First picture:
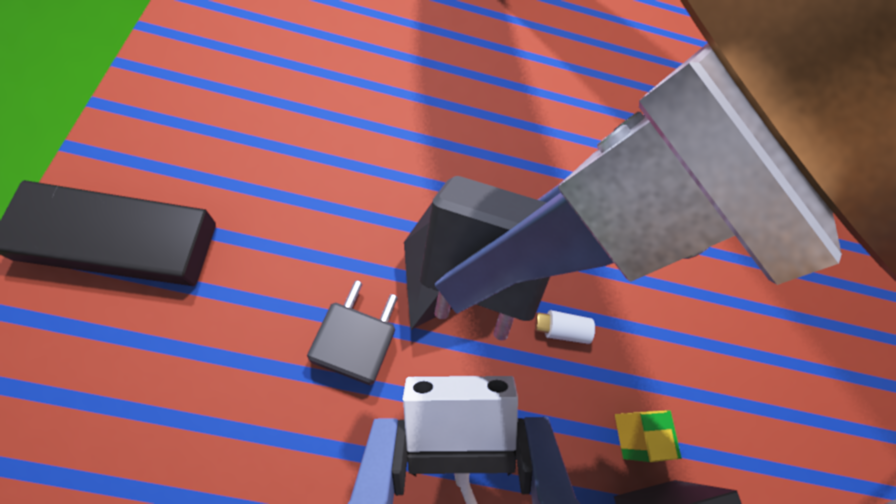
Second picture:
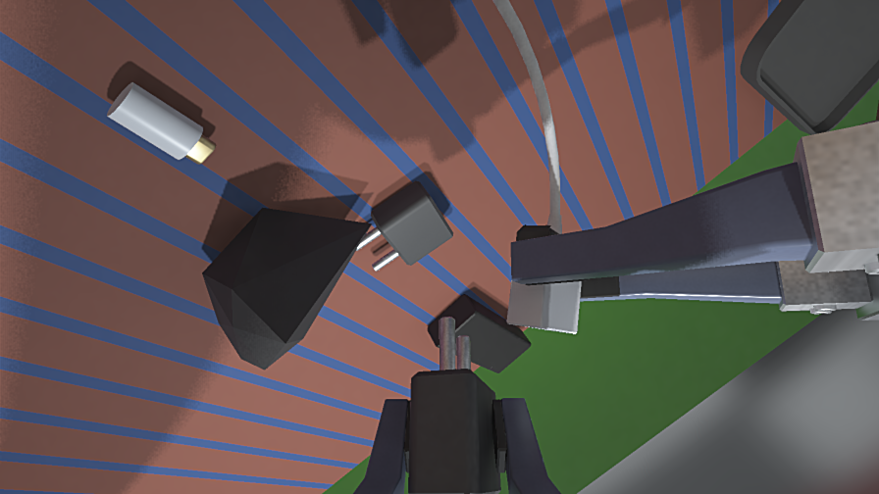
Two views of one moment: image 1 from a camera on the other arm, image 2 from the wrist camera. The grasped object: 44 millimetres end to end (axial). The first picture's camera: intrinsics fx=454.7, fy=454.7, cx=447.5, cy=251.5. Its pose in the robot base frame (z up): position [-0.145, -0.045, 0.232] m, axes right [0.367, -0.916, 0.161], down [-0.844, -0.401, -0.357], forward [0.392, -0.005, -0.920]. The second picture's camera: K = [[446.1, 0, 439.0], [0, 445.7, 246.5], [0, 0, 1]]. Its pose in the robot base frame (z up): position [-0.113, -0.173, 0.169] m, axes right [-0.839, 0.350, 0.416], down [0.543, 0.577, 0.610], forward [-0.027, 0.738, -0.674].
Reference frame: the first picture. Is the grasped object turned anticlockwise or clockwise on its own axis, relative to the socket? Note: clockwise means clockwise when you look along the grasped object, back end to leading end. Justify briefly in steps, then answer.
Across its leading end, its midline runs from [435, 312] to [506, 338]
Matched to the socket, that would run from [432, 320] to [507, 330]
So it's rolled about 17° clockwise
Answer: Clockwise
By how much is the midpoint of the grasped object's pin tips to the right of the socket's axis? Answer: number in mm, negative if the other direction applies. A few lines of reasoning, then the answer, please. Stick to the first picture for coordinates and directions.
Leading end at [470, 325], socket at [460, 386]
Gap along the axis ≈ 3.2 mm
Pushed straight in, it lands at [470, 334]
Its miss has a component of 10.9 px to the right
Scale that way ≈ 3.56 px/mm
Offset = 10.9 / 3.56 = 3.1 mm
Answer: +3.1
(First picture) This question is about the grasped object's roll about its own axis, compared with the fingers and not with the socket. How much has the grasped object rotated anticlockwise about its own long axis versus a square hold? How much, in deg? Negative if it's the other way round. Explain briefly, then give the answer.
Across its leading end, its midline runs from [435, 312] to [506, 338]
Square in the fingers, that would run from [439, 307] to [503, 344]
So it's rolled about 14° anticlockwise
Answer: +14
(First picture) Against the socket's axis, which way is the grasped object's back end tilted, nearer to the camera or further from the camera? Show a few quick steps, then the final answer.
If it were straight, the grasped object would be seen about 61° from end-on
It's seen about 45° from end-on
Its back end leans 61 - 45 = 16° nearer to the camera, so its leading end points further from the camera
Answer: Nearer
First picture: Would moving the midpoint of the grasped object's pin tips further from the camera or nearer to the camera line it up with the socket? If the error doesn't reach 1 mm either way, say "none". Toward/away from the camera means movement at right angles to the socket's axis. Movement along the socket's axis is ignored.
Nearer
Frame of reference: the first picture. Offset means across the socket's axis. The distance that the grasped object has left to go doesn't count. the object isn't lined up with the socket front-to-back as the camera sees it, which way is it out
back, away from the camera
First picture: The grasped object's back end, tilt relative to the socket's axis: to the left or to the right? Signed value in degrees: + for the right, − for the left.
+11
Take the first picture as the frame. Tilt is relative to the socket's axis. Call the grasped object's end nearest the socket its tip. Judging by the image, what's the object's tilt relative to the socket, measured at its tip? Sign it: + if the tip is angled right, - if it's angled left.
-11°
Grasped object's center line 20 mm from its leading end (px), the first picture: [483, 275]
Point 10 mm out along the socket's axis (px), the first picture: [459, 352]
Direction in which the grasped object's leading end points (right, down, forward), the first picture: [-0.16, 0.79, 0.59]
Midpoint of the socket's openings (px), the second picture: [544, 329]
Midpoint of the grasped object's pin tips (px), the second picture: [455, 328]
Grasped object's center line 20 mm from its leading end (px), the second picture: [457, 399]
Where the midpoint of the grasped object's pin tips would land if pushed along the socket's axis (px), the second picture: [457, 317]
